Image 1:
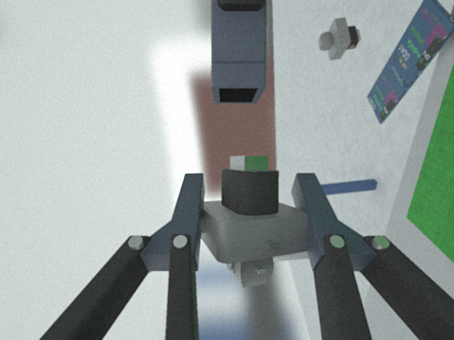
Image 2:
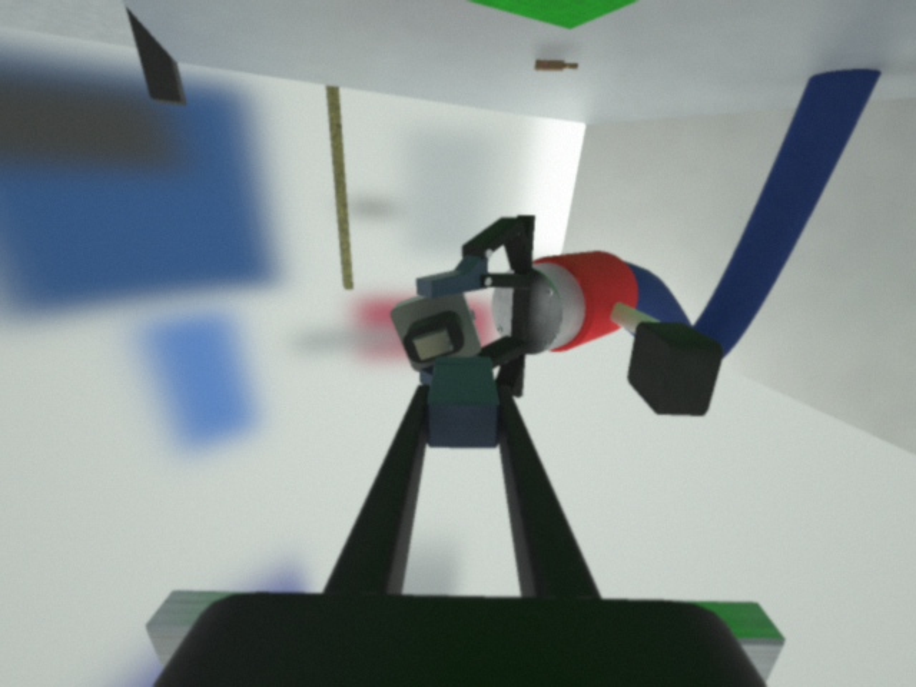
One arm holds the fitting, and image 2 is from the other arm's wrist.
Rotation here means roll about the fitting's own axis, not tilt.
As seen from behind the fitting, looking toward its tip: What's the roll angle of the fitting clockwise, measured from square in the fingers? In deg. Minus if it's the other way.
19
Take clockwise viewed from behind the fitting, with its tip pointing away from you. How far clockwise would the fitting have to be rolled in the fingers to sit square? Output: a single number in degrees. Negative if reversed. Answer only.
-19
